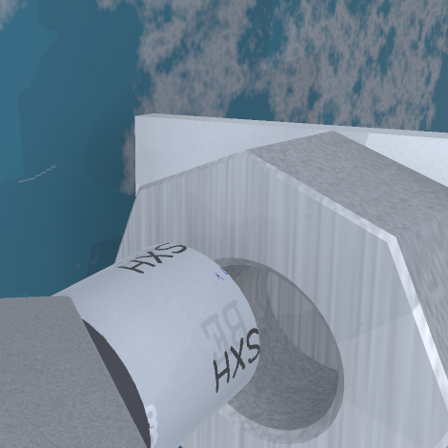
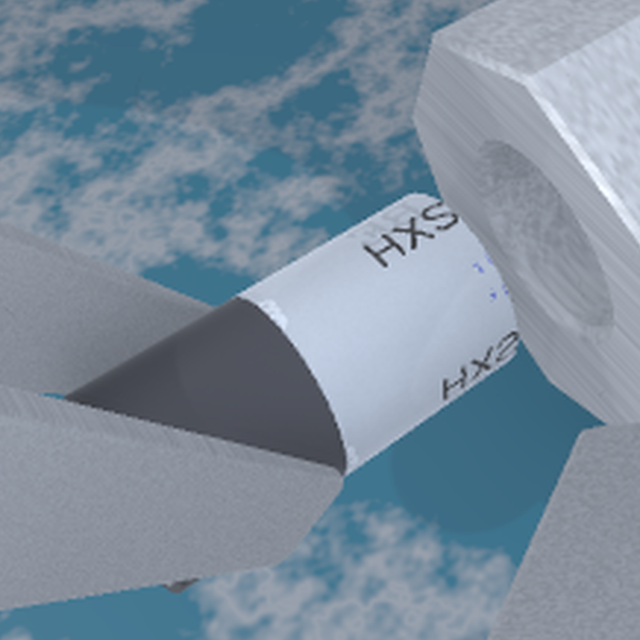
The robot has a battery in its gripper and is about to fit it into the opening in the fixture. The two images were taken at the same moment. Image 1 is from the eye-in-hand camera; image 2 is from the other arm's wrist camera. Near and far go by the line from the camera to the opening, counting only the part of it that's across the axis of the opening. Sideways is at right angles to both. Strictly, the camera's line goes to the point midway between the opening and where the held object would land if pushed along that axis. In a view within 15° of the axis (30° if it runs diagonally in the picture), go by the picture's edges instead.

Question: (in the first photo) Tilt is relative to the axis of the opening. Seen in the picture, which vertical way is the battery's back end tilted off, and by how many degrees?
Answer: Down, 6.2°
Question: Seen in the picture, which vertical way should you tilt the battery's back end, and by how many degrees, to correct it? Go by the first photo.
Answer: Up, 6.2°
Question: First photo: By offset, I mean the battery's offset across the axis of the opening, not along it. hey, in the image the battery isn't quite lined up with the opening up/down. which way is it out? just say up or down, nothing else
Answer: up
